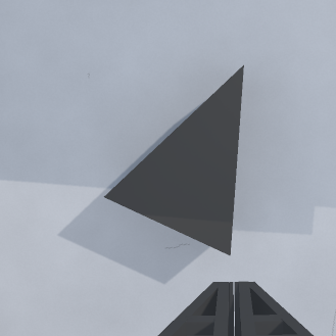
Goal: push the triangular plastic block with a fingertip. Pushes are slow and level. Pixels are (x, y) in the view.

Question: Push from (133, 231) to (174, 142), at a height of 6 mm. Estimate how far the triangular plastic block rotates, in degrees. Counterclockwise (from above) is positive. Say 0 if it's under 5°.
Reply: -33
